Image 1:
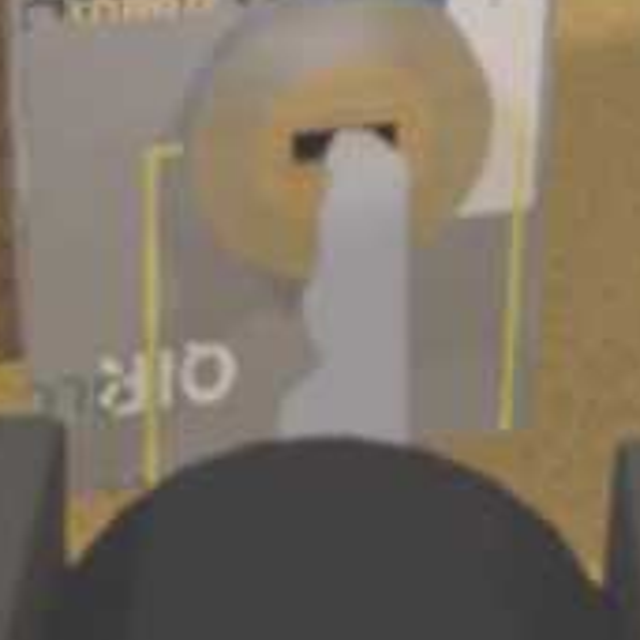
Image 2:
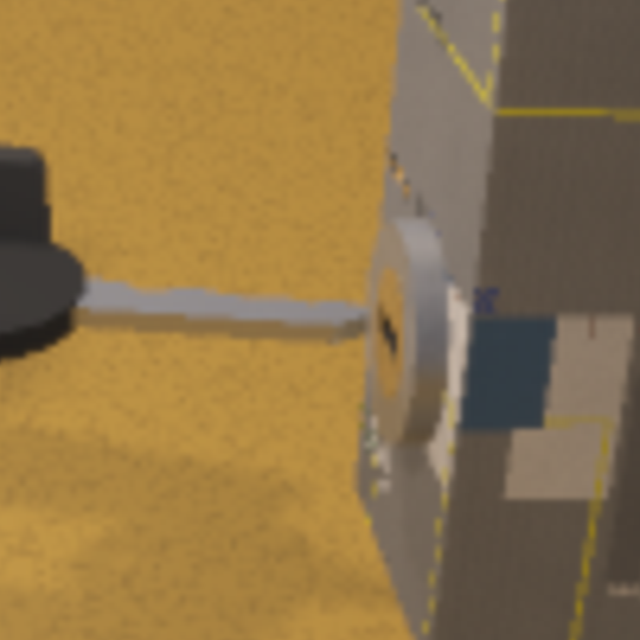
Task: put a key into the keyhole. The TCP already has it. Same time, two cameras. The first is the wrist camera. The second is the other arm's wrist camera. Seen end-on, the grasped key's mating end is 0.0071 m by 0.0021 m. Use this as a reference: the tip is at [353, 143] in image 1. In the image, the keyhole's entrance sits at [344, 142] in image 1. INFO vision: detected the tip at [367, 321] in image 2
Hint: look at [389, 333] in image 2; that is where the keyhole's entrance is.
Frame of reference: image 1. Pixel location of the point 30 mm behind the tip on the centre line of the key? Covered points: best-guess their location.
[338, 491]
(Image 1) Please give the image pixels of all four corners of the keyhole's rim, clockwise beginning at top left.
[292, 132], [397, 120], [396, 152], [291, 164]
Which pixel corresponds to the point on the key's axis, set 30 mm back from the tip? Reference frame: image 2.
[62, 301]
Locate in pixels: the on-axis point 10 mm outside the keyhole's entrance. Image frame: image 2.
[288, 333]
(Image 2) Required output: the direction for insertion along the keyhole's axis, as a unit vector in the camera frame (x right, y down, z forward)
[0.99, 0.00, 0.13]
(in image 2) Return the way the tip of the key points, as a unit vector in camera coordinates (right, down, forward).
[0.99, 0.06, -0.12]
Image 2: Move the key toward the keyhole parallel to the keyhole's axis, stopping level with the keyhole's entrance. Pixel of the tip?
[390, 320]
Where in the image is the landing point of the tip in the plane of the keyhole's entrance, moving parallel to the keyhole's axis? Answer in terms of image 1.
[346, 125]
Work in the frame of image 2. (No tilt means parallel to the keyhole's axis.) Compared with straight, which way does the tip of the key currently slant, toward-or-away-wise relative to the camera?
Toward the camera
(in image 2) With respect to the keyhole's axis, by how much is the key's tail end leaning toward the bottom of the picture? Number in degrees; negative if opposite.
-4
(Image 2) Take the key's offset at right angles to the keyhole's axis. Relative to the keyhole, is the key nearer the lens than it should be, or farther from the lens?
Nearer
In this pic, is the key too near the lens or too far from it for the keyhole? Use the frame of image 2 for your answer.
Too near
